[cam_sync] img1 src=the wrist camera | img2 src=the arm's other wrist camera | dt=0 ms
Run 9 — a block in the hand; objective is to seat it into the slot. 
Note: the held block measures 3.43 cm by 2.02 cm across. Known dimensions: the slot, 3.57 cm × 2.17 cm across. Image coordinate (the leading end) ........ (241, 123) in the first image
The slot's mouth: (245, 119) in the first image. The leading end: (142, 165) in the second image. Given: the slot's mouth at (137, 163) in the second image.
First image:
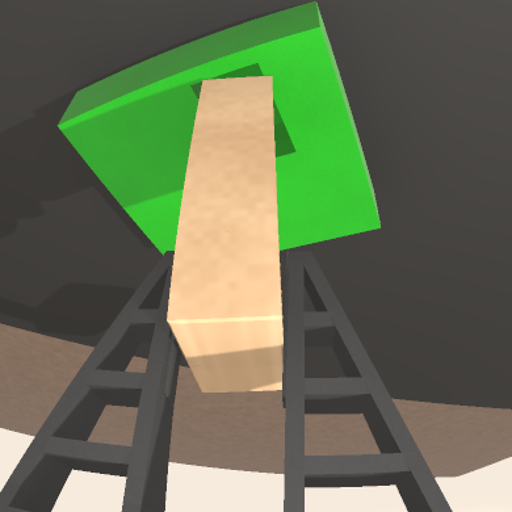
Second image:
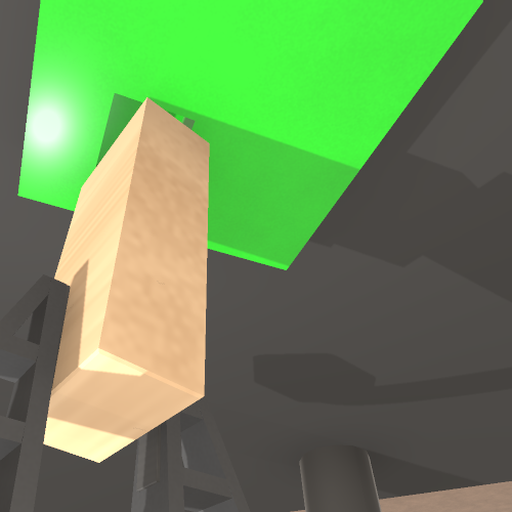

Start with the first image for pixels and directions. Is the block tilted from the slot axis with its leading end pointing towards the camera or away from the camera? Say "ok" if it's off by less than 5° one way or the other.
ok
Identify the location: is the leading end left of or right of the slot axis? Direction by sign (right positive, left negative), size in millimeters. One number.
-1.2
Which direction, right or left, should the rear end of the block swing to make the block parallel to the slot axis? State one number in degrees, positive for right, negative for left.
-2
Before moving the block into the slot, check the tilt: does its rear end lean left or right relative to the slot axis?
right
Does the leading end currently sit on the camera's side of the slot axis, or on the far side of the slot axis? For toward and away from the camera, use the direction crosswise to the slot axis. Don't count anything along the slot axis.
far side
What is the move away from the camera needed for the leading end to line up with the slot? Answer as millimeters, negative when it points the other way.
-1.2
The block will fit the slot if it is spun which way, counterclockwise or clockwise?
counterclockwise
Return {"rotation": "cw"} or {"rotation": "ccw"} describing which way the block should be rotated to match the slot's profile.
{"rotation": "ccw"}
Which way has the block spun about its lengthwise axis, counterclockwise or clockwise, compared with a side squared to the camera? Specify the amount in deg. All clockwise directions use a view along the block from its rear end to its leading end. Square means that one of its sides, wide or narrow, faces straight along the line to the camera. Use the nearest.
counterclockwise, 7°
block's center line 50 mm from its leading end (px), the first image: (236, 247)
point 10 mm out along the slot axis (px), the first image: (243, 138)
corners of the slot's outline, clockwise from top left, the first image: (190, 85), (257, 62), (296, 152), (236, 168)
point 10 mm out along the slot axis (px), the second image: (134, 185)
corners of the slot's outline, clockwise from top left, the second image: (114, 92), (195, 120), (155, 220), (87, 201)
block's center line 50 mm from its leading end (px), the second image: (120, 294)
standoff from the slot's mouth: 0.6 mm
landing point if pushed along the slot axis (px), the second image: (143, 164)
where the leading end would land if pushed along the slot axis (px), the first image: (241, 122)
